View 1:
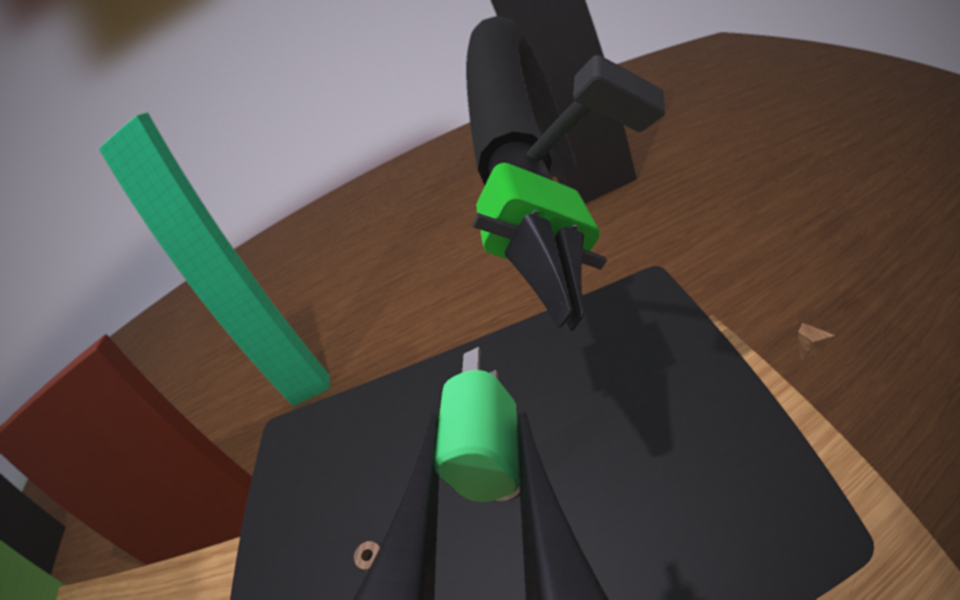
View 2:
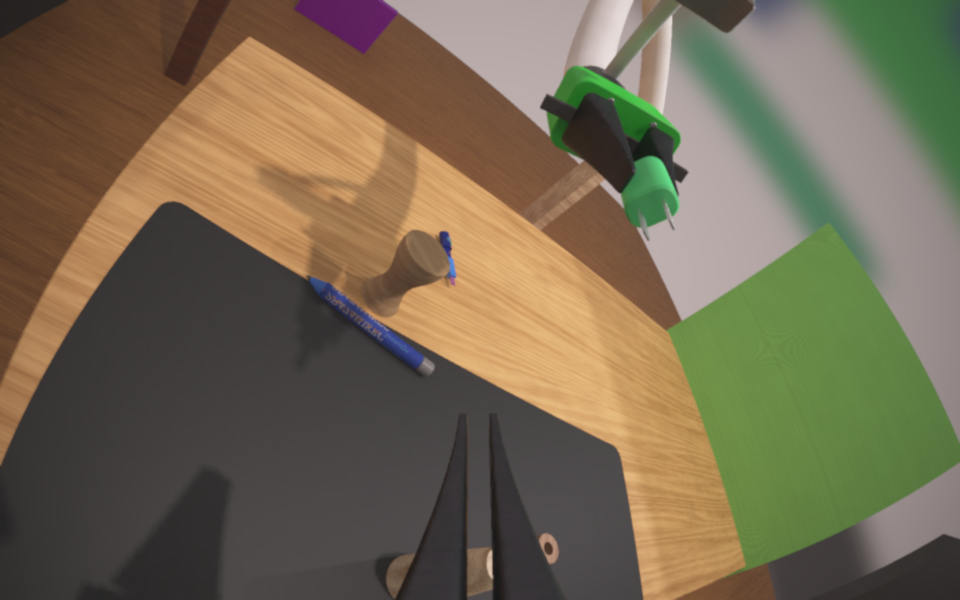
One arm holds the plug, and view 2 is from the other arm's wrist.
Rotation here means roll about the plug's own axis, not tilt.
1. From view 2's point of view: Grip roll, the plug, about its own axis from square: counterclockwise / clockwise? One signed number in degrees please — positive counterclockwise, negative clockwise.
-31.4
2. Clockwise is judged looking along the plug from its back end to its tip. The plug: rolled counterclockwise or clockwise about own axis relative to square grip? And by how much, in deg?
31.4 degrees counterclockwise
